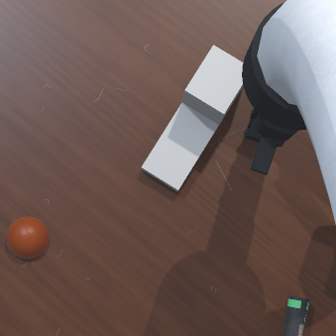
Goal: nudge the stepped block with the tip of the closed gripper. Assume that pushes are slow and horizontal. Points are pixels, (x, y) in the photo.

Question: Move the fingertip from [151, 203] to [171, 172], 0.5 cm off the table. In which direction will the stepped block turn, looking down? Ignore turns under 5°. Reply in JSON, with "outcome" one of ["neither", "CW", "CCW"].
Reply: {"outcome": "neither"}
